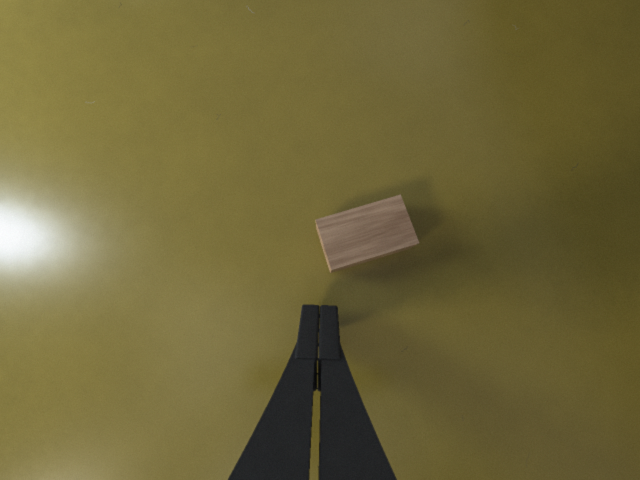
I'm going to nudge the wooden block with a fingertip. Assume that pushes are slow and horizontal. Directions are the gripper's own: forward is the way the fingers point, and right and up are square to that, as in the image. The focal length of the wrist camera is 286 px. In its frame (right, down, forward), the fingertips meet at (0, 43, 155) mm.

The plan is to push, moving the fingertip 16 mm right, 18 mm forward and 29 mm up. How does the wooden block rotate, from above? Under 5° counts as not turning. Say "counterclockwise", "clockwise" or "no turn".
clockwise
